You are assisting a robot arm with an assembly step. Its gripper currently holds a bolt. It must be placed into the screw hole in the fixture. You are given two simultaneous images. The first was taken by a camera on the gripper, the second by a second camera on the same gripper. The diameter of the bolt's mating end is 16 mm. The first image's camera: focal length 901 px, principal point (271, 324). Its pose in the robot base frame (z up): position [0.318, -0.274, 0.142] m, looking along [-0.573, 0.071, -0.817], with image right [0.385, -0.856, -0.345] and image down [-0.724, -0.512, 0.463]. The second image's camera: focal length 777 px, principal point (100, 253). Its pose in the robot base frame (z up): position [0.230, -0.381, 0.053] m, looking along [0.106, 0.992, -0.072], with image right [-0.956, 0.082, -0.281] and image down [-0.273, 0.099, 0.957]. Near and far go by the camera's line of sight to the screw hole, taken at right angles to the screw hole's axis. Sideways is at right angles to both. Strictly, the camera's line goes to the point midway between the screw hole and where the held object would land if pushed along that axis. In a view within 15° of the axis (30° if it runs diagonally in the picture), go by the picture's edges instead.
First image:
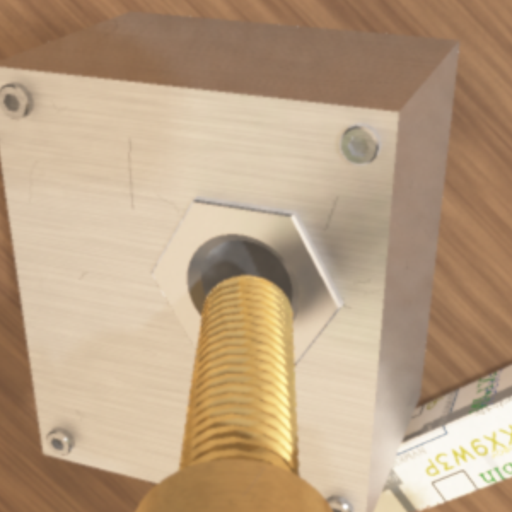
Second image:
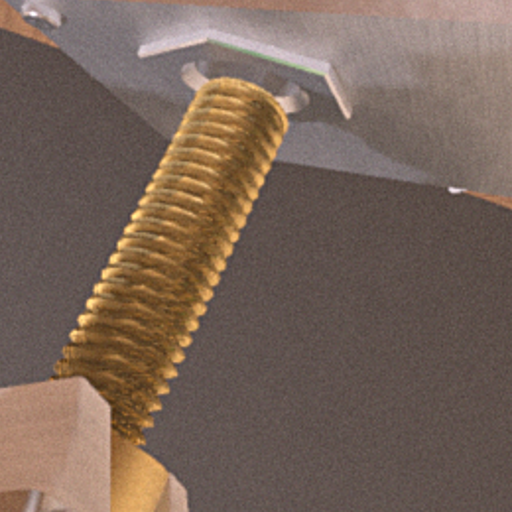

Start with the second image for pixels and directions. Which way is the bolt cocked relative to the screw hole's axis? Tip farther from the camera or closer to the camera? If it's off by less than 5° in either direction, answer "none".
farther

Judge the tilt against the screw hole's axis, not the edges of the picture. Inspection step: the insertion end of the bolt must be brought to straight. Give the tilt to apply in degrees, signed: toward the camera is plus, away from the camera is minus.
18°

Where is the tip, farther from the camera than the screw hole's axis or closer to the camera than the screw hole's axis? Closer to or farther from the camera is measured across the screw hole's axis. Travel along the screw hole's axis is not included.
closer

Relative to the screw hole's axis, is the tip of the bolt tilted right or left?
right
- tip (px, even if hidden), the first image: (247, 314)
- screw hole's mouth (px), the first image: (242, 290)
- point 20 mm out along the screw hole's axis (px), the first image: (195, 344)
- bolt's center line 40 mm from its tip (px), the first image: (239, 454)
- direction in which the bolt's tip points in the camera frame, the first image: [0.00, -0.48, 0.88]
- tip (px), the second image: (242, 109)
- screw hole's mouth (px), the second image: (243, 88)
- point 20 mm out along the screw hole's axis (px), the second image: (210, 204)
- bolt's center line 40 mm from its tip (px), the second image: (137, 324)
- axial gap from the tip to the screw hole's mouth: 4.5 mm
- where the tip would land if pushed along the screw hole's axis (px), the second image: (250, 83)
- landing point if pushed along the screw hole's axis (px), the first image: (256, 302)

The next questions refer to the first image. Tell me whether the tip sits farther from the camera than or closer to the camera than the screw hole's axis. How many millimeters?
farther, 0.1 mm

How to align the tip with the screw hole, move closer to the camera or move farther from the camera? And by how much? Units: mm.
closer, 0.1 mm

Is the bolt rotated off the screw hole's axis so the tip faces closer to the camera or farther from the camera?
farther

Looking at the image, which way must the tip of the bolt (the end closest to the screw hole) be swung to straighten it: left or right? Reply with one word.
right
